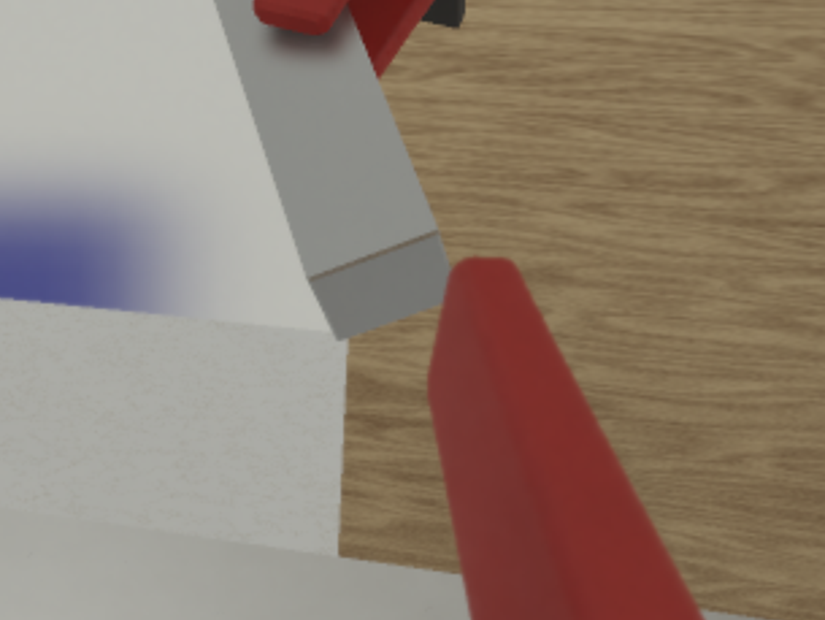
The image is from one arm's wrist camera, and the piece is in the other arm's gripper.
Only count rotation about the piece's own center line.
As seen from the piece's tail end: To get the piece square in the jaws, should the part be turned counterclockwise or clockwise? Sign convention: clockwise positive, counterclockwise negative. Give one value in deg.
-9.8
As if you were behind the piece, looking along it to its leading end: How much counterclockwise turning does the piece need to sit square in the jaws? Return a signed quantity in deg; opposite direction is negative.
+9.8
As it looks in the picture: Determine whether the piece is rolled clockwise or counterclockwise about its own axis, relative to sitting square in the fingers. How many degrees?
Counterclockwise, 9.8°
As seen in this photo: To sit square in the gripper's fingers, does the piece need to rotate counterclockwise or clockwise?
Clockwise
